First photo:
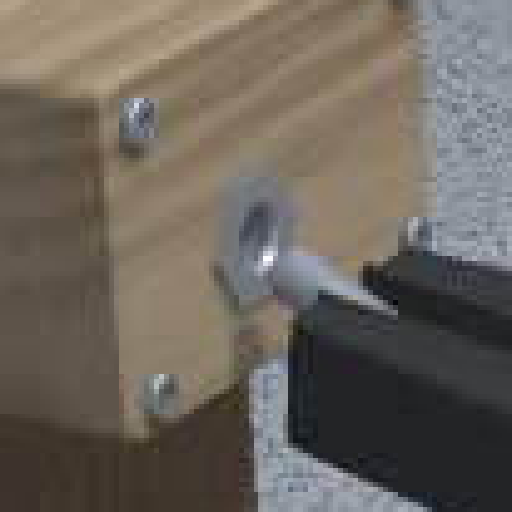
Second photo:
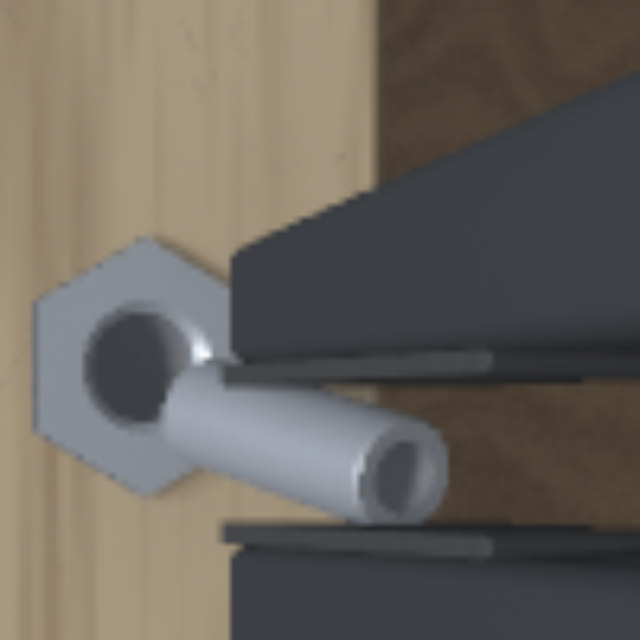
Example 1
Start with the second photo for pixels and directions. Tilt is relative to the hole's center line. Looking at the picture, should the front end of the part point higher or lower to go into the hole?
lower
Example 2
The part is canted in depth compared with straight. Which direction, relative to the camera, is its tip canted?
Toward the camera
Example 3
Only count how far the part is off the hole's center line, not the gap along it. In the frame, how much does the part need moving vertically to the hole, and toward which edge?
3 mm, toward the top edge
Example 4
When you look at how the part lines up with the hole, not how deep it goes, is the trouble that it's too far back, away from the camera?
Yes
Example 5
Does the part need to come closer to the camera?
Yes.
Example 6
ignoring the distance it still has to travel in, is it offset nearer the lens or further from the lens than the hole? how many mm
further from the lens, 2 mm
